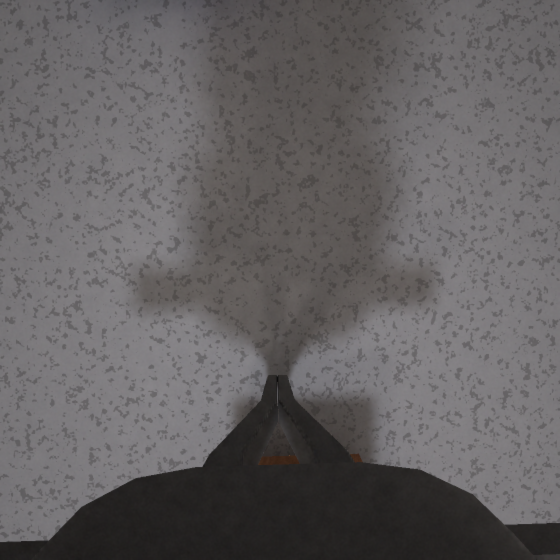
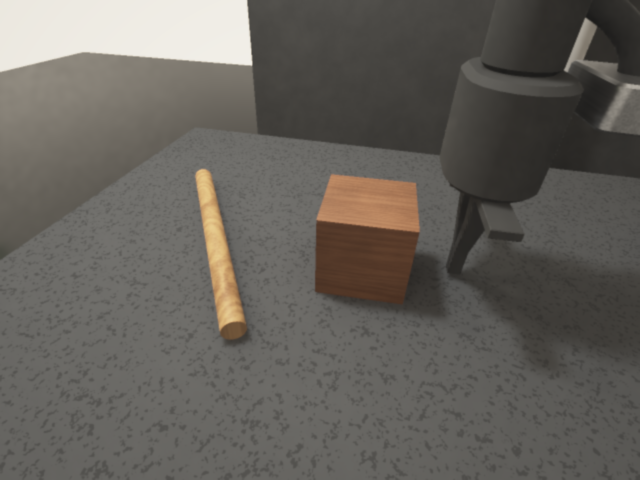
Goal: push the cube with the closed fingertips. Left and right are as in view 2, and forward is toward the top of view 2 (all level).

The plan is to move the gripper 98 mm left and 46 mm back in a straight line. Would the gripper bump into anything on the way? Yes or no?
Yes
